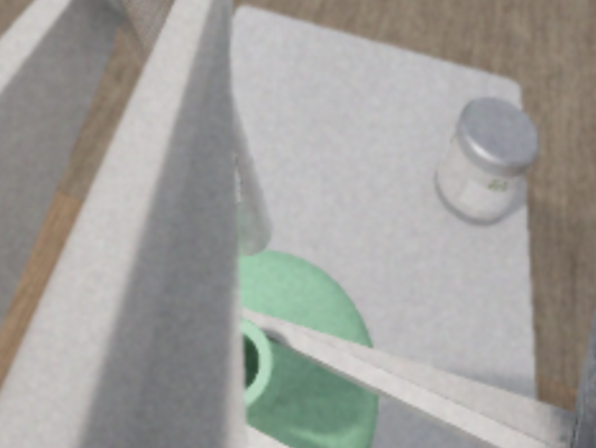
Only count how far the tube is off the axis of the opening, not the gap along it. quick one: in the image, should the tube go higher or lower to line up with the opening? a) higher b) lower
b
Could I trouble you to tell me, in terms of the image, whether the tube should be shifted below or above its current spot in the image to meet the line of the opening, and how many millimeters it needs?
Below, 18.8 mm
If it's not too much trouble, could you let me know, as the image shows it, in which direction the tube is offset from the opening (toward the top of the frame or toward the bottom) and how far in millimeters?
Toward the top of the frame, 18.8 mm
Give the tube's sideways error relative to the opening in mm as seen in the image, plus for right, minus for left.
+4.7 mm
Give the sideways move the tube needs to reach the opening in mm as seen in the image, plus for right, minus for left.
-4.7 mm
